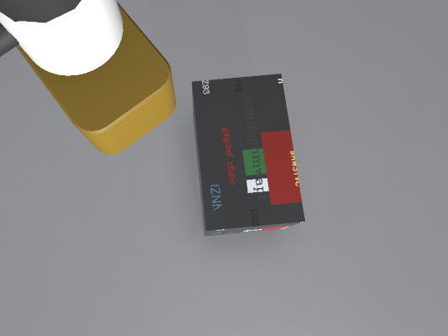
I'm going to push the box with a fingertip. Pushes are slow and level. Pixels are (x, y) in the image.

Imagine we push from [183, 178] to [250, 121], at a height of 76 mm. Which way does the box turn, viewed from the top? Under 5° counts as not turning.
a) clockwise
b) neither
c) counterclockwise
a
